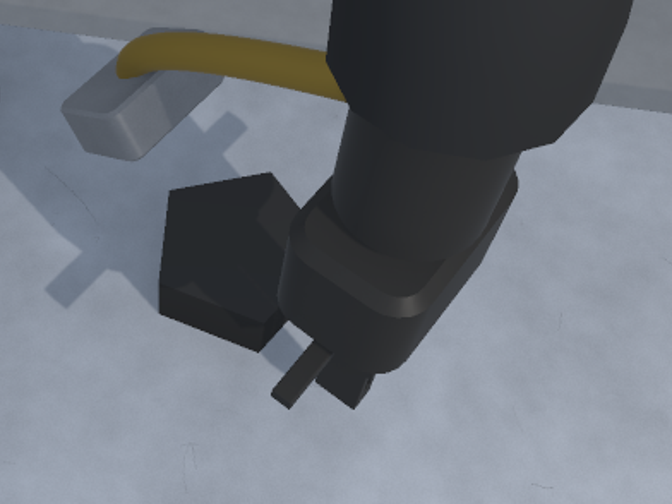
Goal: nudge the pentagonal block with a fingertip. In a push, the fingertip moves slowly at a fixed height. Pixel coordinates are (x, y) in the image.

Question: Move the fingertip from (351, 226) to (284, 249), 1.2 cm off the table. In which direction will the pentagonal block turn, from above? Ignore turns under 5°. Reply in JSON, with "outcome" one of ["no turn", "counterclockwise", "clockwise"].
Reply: {"outcome": "no turn"}
